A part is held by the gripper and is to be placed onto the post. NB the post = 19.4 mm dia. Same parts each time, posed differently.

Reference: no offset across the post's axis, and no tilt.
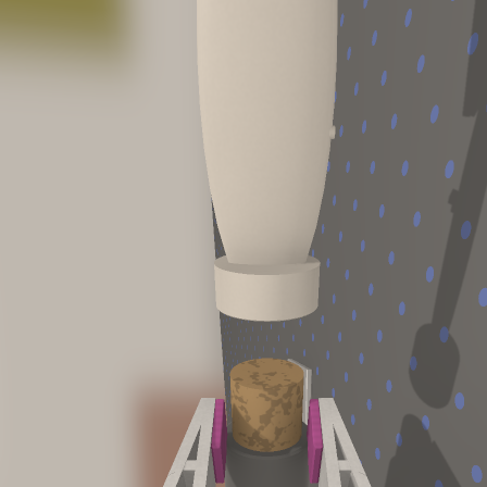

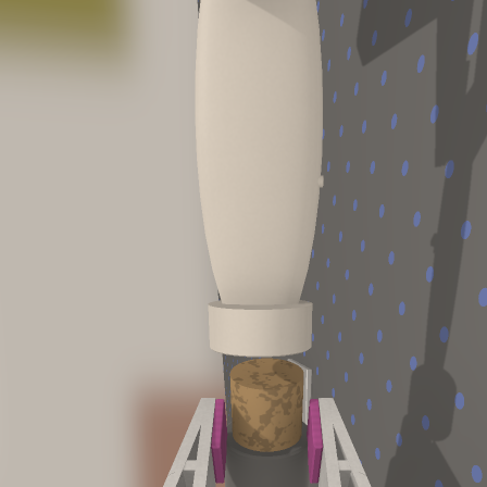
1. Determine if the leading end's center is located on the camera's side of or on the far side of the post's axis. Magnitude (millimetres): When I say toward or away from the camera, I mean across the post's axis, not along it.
camera's side, 4.8 mm

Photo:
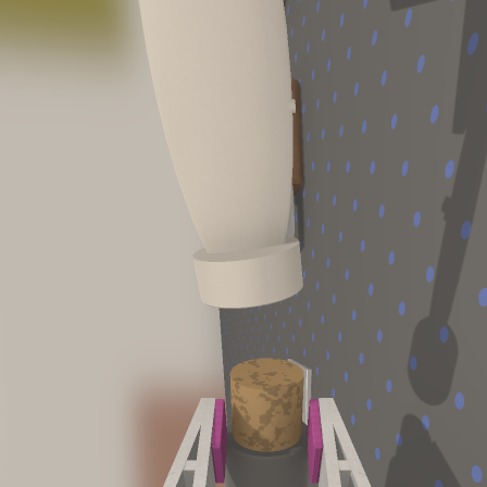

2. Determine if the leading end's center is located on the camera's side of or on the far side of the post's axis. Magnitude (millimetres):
far side, 0.1 mm

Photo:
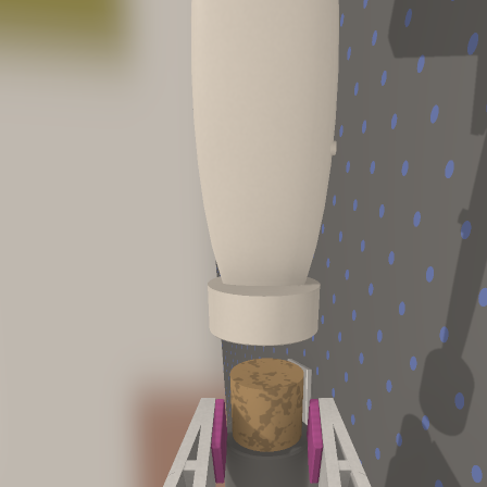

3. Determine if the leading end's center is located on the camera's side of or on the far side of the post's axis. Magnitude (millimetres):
camera's side, 9.5 mm

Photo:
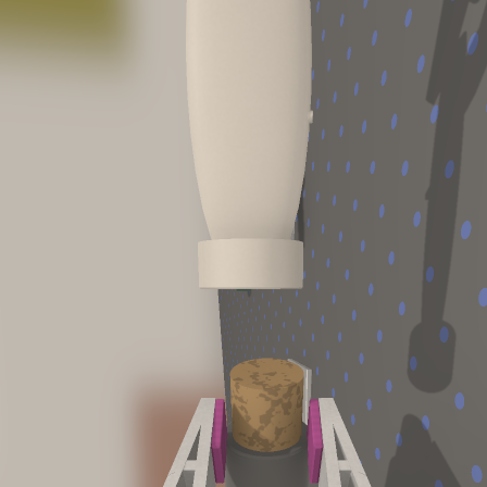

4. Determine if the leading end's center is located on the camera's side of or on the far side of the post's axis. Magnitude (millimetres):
0.0 mm
